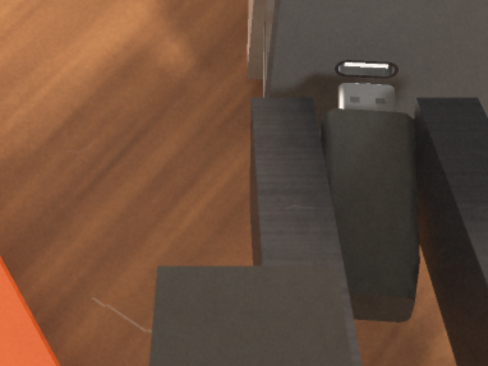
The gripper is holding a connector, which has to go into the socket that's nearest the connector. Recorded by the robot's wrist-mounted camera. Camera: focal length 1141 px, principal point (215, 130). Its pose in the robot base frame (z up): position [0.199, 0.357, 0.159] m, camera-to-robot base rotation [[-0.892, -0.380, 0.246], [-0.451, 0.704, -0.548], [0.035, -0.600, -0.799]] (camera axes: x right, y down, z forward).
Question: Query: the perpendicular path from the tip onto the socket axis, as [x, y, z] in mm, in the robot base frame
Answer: [-0.8, -0.4, -3.7]
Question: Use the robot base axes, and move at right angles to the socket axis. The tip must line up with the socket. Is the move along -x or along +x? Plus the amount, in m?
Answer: -x, 0.0008 m
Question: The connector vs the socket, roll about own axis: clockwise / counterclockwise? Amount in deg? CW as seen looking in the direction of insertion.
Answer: Counterclockwise, 2 degrees
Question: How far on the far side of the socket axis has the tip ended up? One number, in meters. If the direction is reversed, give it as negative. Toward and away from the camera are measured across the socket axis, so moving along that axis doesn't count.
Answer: -0.0038
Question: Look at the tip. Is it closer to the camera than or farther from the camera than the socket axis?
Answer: Closer
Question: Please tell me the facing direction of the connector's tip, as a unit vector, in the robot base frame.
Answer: [0.38, -0.92, 0.00]
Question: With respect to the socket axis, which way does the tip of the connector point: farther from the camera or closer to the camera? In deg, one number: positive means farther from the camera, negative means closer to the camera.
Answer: 0
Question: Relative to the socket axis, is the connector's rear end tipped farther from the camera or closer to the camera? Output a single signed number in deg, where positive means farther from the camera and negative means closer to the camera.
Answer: 0
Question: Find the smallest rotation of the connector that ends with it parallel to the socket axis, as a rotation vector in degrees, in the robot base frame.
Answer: [0, 0, 2]
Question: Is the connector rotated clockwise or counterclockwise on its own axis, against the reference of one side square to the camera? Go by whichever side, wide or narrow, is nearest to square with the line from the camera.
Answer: Clockwise
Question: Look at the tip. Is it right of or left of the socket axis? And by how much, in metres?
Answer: Left, 0.0002 m
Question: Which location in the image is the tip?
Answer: (366, 88)
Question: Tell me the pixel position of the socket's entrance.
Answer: (366, 69)
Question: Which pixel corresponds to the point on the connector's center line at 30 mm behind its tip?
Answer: (367, 265)
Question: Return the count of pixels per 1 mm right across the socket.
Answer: 6.6
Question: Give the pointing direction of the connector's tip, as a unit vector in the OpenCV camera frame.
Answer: [0.07, -0.80, 0.60]
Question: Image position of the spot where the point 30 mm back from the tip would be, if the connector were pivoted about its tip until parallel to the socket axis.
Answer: (376, 265)
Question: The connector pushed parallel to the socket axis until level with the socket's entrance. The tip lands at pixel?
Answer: (364, 53)
